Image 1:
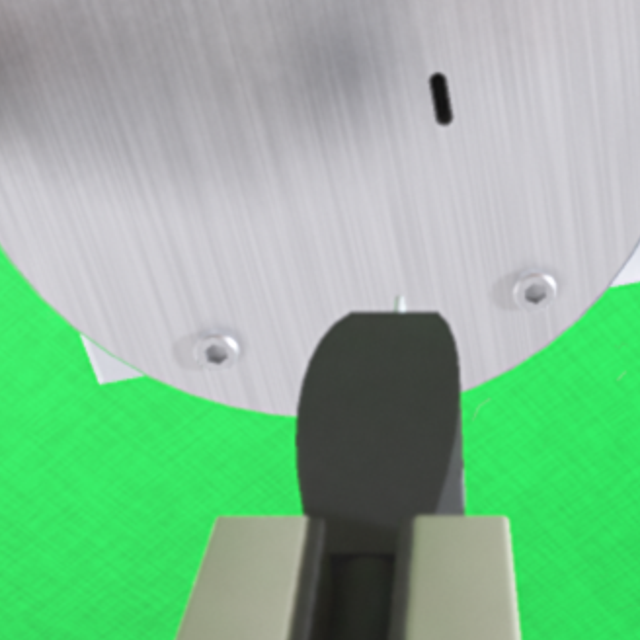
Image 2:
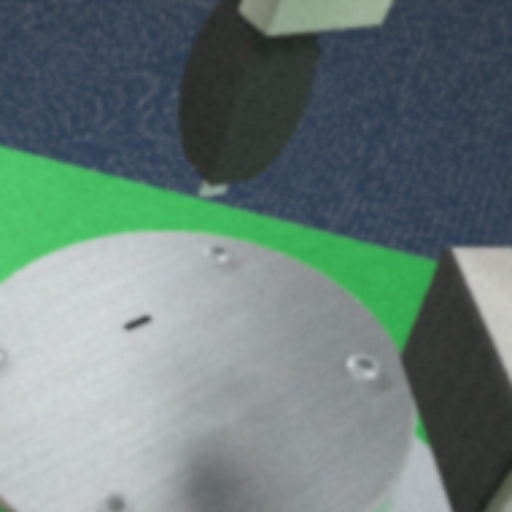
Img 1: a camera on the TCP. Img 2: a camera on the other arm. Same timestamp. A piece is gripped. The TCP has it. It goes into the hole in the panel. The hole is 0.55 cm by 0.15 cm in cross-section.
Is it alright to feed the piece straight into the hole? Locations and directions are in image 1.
No. Tilt the piece's rear end 9° right and 6° to the near side, pivoting on its tip. Turn it 7° counterclockwise, as seen from its rear end. Move the piece 8.1 mm right and 8.1 mm to the near side. Then guide it straight in.
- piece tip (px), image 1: (400, 315)
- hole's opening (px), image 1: (441, 99)
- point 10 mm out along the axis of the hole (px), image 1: (450, 135)
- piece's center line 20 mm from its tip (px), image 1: (384, 463)
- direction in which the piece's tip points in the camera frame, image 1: [0.00, -0.68, 0.73]
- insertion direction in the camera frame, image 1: [-0.14, -0.58, 0.80]
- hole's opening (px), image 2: (137, 322)
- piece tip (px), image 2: (211, 193)
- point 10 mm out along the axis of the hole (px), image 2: (138, 279)
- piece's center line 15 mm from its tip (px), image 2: (236, 113)
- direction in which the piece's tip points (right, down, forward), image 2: [-0.15, 0.76, 0.63]
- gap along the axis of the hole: 29.3 mm
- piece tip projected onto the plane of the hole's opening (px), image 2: (201, 330)
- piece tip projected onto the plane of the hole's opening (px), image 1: (381, 183)
